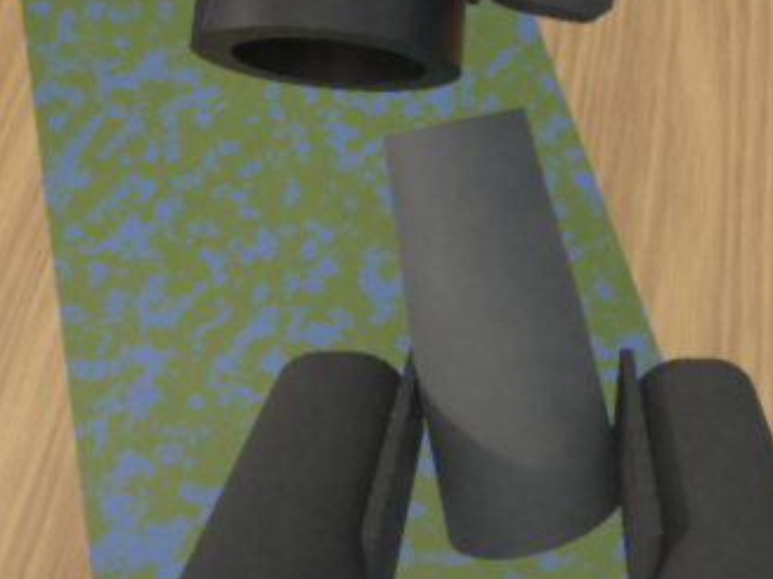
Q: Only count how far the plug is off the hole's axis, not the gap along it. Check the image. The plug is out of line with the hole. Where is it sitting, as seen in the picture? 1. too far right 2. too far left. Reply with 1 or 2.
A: 1
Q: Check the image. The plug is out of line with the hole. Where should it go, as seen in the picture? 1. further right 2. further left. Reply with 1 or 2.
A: 2
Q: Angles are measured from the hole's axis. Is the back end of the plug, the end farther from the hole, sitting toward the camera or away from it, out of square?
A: Away from it
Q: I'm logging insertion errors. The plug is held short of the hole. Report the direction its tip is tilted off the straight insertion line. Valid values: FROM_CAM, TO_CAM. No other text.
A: TO_CAM
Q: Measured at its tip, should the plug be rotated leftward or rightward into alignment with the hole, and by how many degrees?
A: Rightward, 16°
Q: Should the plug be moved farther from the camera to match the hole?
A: No
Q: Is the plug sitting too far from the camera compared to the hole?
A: Yes
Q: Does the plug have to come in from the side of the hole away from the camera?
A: Yes
